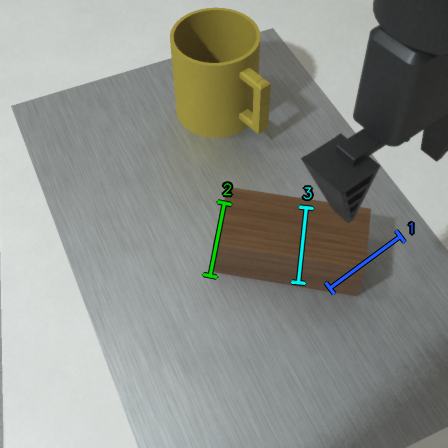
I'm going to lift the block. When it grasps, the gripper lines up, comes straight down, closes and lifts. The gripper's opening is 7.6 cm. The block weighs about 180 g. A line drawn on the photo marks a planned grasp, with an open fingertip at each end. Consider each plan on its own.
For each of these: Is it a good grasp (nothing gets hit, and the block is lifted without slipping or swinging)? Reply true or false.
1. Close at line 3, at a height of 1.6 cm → true
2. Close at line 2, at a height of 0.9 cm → true
